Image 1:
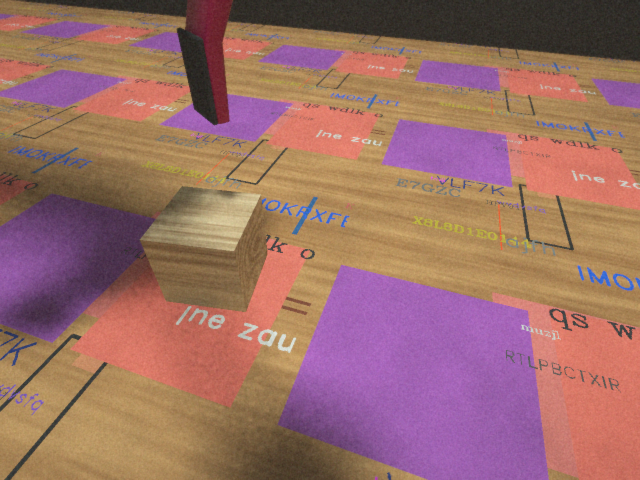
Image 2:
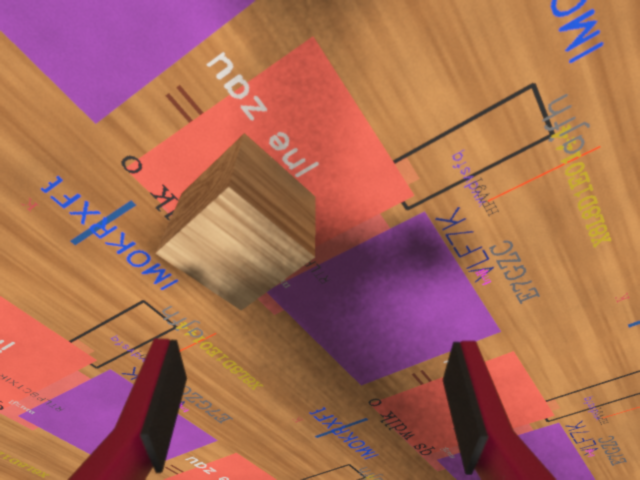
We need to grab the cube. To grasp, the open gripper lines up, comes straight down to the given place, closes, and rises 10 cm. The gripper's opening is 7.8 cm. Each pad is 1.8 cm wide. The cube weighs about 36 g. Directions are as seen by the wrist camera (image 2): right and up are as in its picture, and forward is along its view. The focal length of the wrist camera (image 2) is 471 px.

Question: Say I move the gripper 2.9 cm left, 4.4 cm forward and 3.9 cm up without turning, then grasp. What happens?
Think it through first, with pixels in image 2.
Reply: Open fingertips: (142, 229) and (342, 231)
Their height above the table: 1.8 cm
Way in: clear.
The fingers overlap it by 2.1 cm from their tips.
Width at the pads: 5.4 cm
Once gripped, the pads press on it head-on.
Weight: about 36 g
Center of mass: (242, 222), 0.4 cm horizontally from the middle of where it's gripped
The pads can hold that.
Answer: It's held firmly, and lifts cleanly.

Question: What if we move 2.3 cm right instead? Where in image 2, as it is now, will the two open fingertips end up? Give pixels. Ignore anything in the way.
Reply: (261, 358) and (525, 360)
